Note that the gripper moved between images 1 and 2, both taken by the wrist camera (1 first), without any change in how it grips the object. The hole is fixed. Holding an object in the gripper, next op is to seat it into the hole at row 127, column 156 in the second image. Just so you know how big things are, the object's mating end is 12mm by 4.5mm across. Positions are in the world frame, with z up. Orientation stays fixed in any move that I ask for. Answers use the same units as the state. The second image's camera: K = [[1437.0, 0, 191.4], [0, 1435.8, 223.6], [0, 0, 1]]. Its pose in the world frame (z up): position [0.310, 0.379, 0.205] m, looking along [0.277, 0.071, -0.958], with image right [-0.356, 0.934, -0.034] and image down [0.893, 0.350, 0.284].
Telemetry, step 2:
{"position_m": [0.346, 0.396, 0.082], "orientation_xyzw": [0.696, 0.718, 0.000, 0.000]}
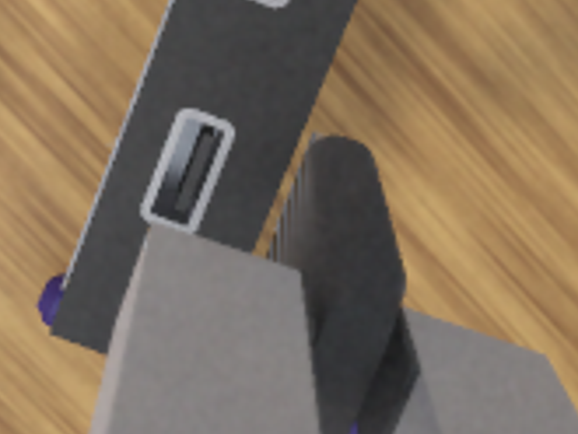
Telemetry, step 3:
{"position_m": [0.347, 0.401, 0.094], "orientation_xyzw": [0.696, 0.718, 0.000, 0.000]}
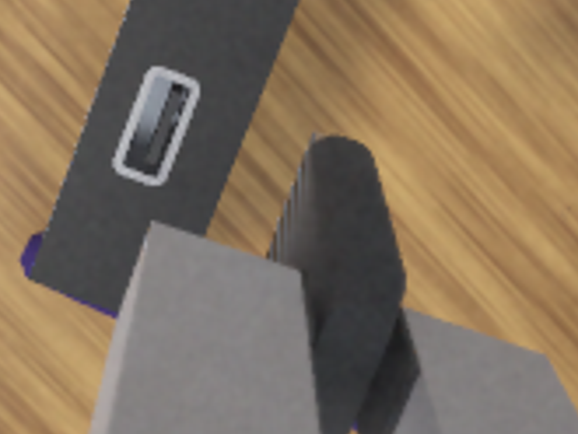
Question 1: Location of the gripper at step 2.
[0.346, 0.396, 0.082]

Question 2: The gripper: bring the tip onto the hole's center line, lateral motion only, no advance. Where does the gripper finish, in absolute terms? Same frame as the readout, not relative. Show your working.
Now at [0.347, 0.401, 0.094]
Move by [0.005, -0.018, 0.000]
x: 0.347 + 0.005 = 0.352
y: 0.401 - 0.018 = 0.383
z: 0.094 + 0.000 = 0.094
Answer: [0.352, 0.383, 0.094]

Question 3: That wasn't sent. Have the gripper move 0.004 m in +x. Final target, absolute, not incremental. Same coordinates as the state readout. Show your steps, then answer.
Now at [0.347, 0.401, 0.094]
Move by [0.004, 0.000, 0.000]
x: 0.347 + 0.004 = 0.351
y: 0.401 + 0.000 = 0.401
z: 0.094 + 0.000 = 0.094
Answer: [0.351, 0.401, 0.094]
